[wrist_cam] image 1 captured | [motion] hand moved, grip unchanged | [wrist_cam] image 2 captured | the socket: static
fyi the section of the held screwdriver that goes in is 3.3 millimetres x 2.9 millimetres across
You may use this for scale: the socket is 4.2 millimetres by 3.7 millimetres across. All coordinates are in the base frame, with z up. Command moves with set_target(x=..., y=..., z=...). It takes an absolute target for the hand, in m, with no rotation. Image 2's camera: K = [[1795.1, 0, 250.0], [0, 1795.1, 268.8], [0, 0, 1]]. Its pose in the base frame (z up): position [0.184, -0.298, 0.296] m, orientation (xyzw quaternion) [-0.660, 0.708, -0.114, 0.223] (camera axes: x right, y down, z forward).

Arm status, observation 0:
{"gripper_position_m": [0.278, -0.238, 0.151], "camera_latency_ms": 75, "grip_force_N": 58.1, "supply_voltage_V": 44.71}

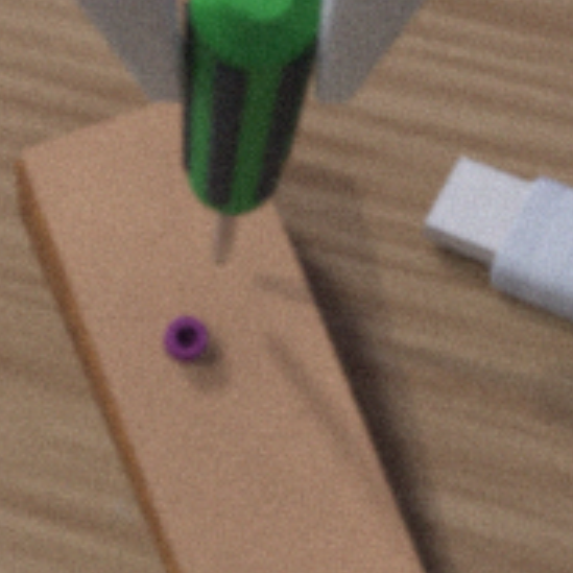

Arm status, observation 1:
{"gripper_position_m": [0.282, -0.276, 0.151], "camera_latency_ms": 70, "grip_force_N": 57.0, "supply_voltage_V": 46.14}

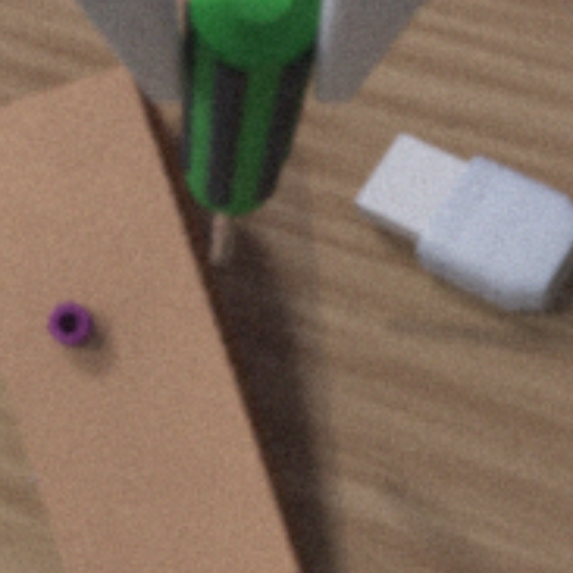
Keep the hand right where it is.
set_target(x=0.282, y=-0.276, z=0.151)

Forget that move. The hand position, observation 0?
[0.278, -0.238, 0.151]
